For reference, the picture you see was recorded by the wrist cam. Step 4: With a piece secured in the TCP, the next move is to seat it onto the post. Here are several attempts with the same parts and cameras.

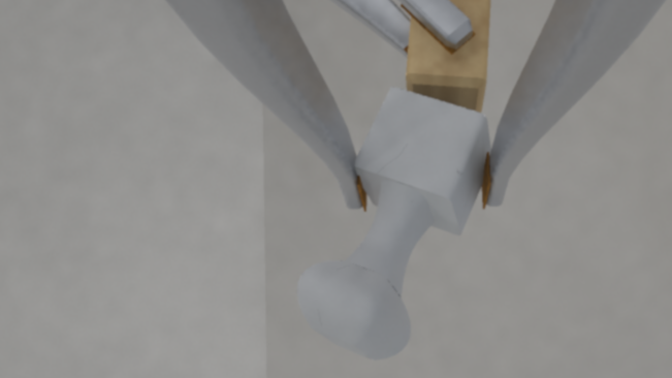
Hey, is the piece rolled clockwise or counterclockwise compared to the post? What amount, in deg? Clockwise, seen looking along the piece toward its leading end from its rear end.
Counterclockwise, 9 degrees
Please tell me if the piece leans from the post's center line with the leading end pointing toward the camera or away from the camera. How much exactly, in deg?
Away, 1 degree
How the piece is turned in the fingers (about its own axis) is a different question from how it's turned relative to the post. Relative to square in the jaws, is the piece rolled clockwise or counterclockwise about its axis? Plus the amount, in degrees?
Counterclockwise, 9 degrees
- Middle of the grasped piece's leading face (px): [443, 125]
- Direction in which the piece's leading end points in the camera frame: [0.38, -0.89, 0.27]

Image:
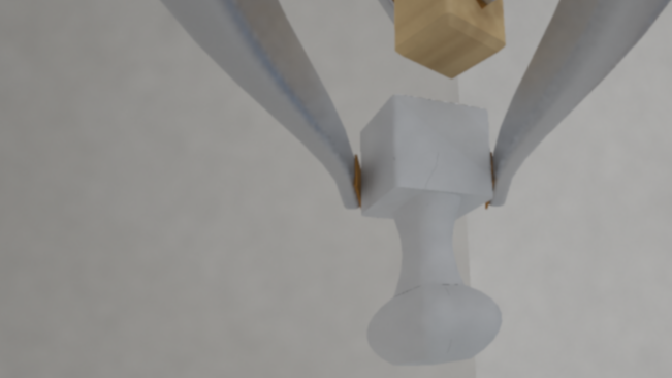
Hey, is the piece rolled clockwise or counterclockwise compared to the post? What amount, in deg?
Counterclockwise, 18 degrees
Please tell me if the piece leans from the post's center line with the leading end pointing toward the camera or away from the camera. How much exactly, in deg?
Toward, 4 degrees
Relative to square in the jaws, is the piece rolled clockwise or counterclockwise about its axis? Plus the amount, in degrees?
Clockwise, 24 degrees
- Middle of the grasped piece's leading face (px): [422, 121]
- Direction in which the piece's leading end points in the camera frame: [-0.04, -0.97, 0.24]

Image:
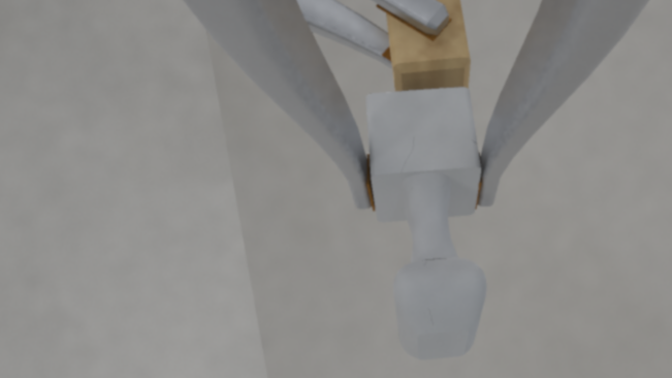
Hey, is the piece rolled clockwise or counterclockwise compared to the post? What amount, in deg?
Clockwise, 1 degree
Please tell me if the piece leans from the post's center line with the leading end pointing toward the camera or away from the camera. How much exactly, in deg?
Away, 2 degrees
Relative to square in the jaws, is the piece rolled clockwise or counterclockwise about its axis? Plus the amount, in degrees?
Clockwise, 1 degree
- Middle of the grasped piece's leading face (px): [418, 119]
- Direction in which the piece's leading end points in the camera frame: [-0.11, -0.91, 0.40]

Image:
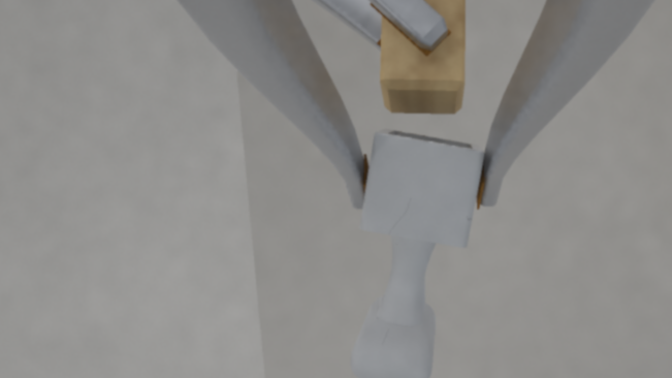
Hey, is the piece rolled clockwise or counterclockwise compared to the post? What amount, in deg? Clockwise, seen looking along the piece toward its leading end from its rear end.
0 degrees
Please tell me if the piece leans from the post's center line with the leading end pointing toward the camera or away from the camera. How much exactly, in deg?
Toward, 20 degrees
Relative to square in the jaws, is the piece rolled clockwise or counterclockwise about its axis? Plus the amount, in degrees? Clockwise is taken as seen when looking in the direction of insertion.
Counterclockwise, 3 degrees
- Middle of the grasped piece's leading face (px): [431, 139]
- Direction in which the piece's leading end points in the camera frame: [0.17, -0.97, -0.19]
